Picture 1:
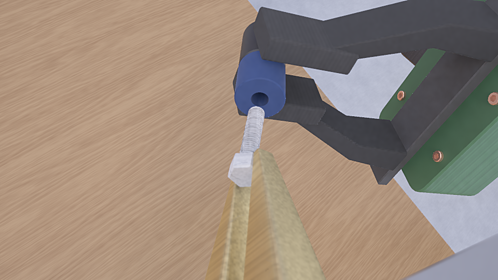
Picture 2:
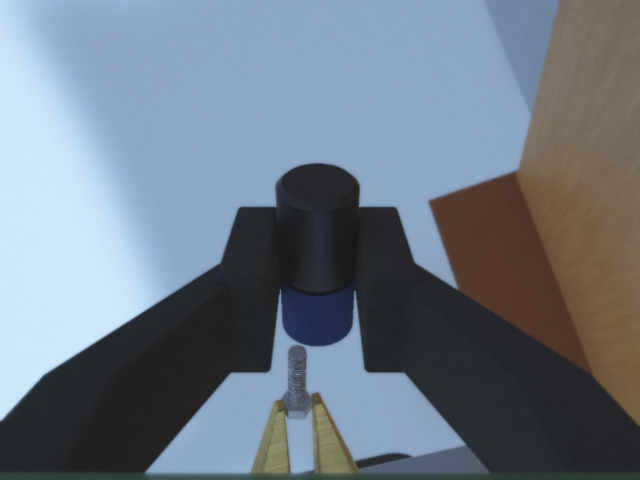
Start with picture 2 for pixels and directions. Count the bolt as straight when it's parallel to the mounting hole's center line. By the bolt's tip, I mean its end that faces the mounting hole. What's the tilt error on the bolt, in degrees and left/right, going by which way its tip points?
1.7° right

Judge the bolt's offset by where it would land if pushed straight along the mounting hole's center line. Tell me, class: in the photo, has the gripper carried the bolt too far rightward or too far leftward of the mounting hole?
It has carried it too far leftward.

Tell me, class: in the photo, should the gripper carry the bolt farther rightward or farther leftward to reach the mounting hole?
It should carry it farther rightward.

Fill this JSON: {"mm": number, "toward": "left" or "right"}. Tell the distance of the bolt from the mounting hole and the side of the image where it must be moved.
{"mm": 5, "toward": "right"}

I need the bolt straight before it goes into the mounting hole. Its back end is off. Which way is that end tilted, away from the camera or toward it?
Away from the camera.

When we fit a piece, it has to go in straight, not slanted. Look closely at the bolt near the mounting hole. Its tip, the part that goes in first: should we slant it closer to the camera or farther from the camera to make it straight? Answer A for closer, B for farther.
B

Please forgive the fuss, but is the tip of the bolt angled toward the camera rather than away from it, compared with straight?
Yes

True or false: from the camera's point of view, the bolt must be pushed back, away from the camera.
False
